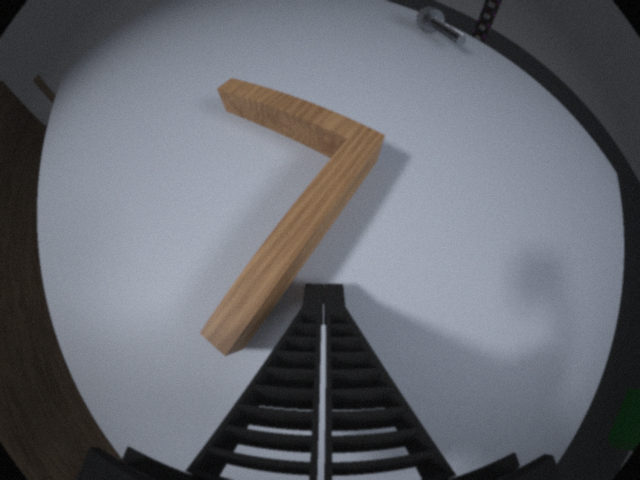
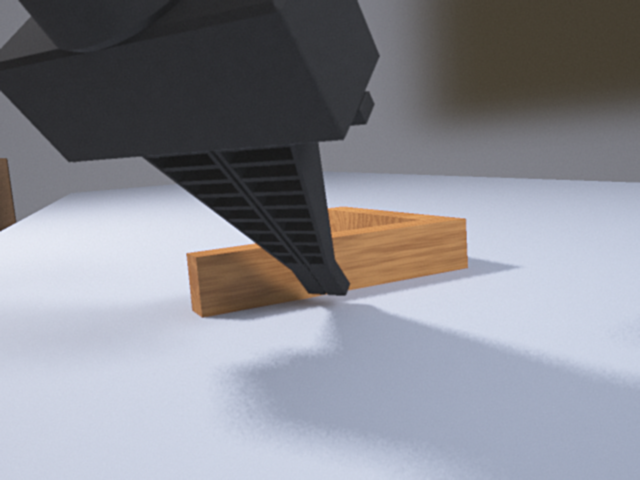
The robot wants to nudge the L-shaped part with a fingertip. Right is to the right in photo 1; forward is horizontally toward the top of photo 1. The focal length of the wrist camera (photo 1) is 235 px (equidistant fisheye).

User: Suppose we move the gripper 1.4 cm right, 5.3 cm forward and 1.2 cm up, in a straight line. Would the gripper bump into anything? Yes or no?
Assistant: Yes
